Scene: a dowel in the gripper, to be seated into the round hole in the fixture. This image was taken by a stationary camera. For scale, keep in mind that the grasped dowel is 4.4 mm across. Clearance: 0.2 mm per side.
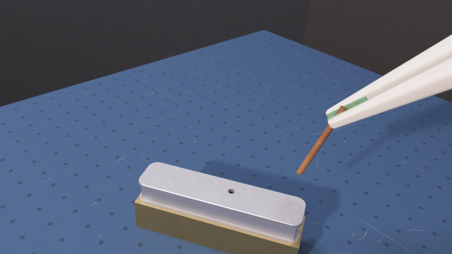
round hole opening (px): x=231, y=191
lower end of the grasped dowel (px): x=299, y=172
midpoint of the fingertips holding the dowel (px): x=328, y=120
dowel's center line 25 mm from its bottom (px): x=318, y=144
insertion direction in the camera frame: [-0.06, 0.83, 0.55]
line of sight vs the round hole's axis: 47°
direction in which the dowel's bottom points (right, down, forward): [-0.42, 0.79, 0.45]
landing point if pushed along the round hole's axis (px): x=295, y=191
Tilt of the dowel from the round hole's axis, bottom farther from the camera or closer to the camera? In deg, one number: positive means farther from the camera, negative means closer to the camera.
-8
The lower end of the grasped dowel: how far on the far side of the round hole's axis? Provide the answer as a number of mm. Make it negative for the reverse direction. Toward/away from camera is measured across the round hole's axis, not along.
11
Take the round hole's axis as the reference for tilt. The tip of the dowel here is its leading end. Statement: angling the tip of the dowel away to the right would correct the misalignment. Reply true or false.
true
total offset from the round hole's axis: 46 mm
